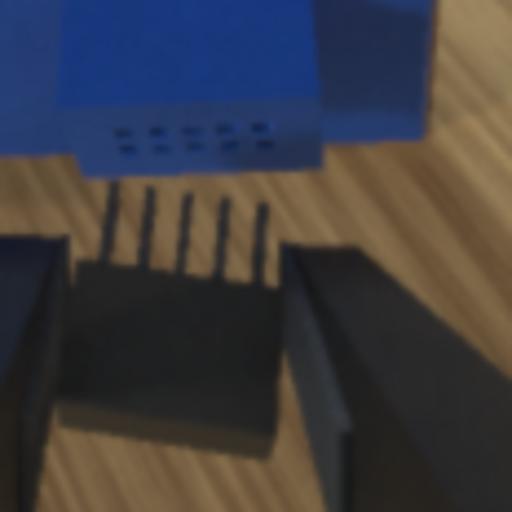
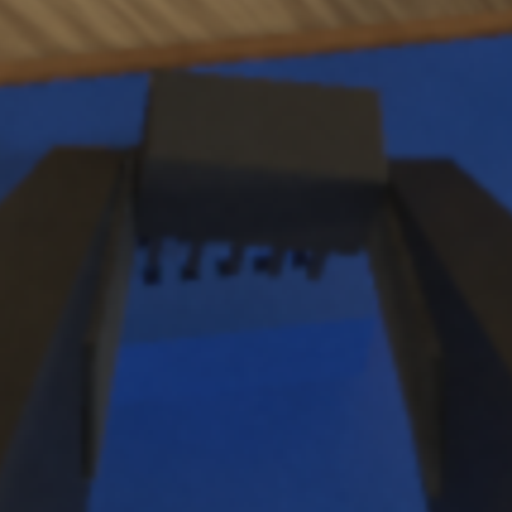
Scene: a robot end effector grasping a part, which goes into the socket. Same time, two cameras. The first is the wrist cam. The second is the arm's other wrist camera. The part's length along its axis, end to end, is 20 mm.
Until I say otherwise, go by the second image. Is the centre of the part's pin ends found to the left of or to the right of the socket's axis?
right
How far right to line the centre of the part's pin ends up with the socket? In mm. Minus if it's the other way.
-1.0
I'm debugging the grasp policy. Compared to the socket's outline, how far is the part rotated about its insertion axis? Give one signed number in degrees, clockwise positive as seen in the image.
9°
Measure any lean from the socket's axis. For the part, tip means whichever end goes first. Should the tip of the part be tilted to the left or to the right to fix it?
The tip should be tilted to the right.
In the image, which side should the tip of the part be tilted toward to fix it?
Right
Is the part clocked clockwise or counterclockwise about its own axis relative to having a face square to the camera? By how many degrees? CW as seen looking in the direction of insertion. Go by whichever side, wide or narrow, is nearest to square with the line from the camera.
counterclockwise, 14°
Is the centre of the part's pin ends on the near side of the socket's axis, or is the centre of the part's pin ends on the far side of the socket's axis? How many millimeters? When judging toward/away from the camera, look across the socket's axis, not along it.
near side, 4.1 mm
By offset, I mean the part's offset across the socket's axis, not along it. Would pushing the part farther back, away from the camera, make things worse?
No
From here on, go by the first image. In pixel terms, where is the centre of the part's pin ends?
(187, 201)
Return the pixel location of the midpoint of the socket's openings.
(194, 140)
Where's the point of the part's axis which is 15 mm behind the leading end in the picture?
(170, 366)
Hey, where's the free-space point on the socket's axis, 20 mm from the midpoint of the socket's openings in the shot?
(197, 342)
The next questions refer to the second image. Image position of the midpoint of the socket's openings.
(222, 247)
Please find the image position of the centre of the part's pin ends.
(233, 248)
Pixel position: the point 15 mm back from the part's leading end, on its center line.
(257, 157)
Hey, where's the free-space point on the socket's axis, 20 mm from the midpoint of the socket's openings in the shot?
(225, 134)
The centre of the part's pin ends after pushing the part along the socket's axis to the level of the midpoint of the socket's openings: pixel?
(231, 291)
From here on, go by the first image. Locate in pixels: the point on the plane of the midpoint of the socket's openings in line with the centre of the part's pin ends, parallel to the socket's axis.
(187, 120)
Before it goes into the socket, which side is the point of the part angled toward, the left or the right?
It's angled toward the right.
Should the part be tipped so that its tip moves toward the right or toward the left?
Its tip should move toward the left.
